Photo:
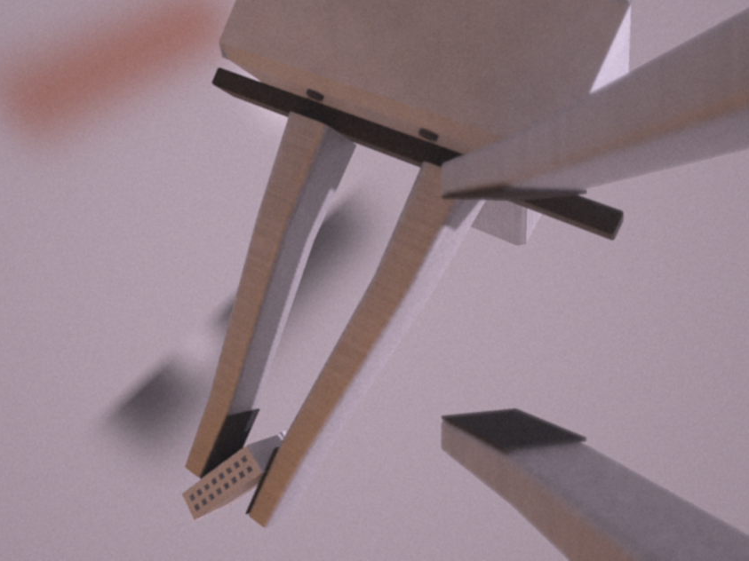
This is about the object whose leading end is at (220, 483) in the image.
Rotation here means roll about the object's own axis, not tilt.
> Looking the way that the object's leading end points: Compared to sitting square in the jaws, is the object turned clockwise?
no

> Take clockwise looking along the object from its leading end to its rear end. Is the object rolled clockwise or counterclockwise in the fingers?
clockwise

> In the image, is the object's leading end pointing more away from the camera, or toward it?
toward
